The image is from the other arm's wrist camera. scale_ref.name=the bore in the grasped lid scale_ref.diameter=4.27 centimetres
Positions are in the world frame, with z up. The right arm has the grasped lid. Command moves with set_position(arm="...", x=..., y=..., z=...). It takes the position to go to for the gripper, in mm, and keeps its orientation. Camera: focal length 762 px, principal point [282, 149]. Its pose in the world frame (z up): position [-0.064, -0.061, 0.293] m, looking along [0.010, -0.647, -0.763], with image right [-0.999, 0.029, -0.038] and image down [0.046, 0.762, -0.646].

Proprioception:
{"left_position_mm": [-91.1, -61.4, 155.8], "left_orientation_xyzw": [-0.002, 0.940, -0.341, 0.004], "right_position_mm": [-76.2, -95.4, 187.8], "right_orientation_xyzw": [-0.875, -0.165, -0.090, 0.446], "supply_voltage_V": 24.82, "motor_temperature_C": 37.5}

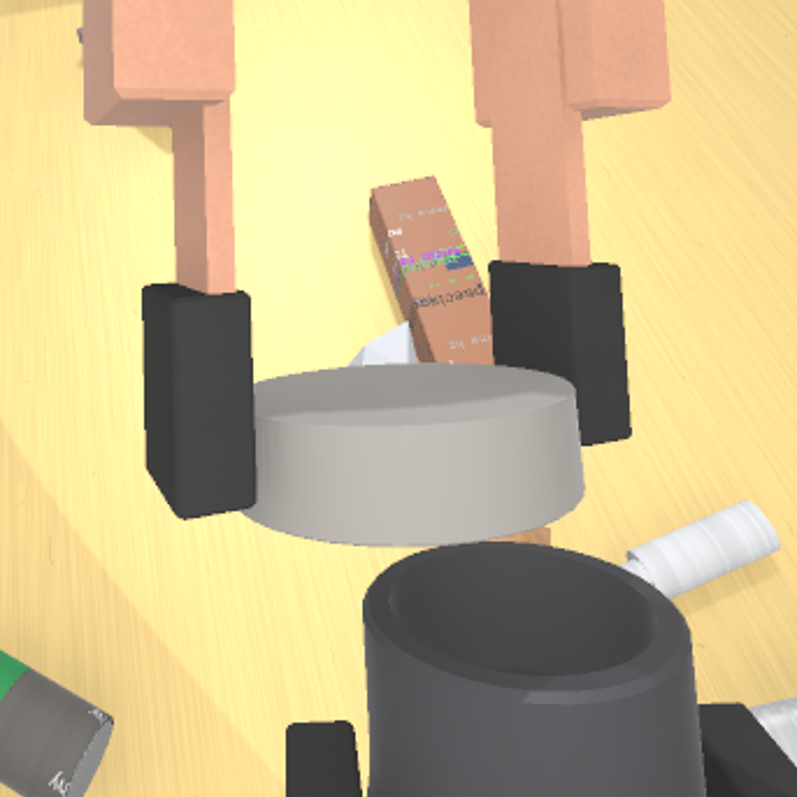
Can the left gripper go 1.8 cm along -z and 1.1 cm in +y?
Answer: set_position(arm="left", x=-91.1, y=-50.4, z=137.8)
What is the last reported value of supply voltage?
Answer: 24.82 V
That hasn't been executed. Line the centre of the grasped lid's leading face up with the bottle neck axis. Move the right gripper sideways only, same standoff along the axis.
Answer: set_position(arm="right", x=-90.8, y=-96.8, z=185.7)
